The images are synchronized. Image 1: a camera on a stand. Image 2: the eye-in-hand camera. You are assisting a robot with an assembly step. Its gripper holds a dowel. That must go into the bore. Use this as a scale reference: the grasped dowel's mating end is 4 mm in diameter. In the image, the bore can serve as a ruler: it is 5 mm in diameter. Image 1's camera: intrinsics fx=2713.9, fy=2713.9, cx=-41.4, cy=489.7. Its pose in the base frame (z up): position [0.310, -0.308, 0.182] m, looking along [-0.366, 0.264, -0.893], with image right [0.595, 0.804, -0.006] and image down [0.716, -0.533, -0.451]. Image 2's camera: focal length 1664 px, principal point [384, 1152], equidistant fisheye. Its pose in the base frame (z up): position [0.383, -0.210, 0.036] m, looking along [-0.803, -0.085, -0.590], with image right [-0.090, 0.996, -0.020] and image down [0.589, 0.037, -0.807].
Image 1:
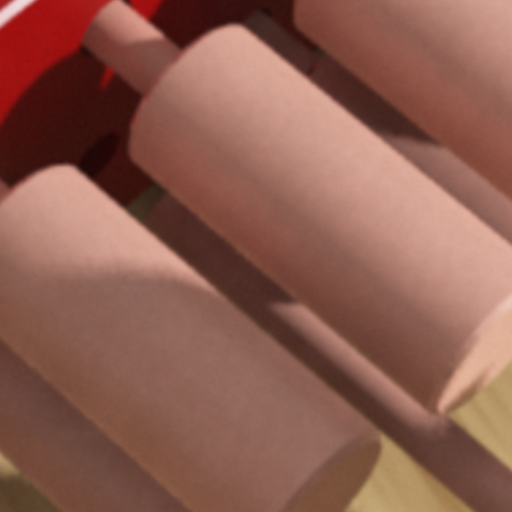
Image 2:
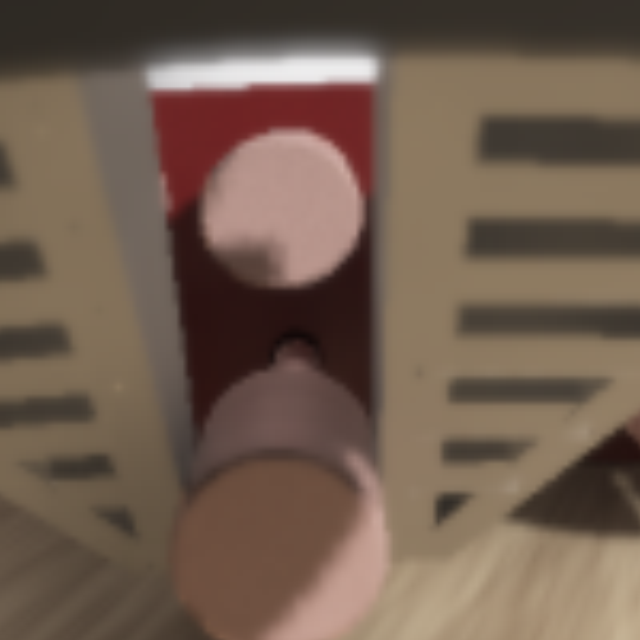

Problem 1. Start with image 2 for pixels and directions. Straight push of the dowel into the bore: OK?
Yes. It's lined up and straight, so slide it straight in.
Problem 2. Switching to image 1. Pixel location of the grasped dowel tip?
[163, 209]
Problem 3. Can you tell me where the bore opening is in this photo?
[96, 158]
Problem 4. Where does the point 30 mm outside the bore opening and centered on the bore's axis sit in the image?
[394, 413]
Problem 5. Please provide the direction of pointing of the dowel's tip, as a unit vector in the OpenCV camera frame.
[-0.69, -0.64, 0.33]
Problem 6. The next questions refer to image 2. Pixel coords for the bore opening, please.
[296, 355]
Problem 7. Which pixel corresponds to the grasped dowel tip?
[296, 361]
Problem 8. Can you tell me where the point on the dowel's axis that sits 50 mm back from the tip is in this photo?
[284, 482]
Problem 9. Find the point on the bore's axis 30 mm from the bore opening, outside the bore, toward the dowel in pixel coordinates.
[289, 412]
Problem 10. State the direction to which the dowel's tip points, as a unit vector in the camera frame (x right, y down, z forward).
[-0.03, -0.59, 0.81]
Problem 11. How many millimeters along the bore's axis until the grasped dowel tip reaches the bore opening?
6.8 mm
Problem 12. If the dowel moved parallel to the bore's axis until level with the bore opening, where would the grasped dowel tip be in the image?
[297, 350]
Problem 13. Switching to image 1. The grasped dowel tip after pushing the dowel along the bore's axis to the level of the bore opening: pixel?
[98, 153]
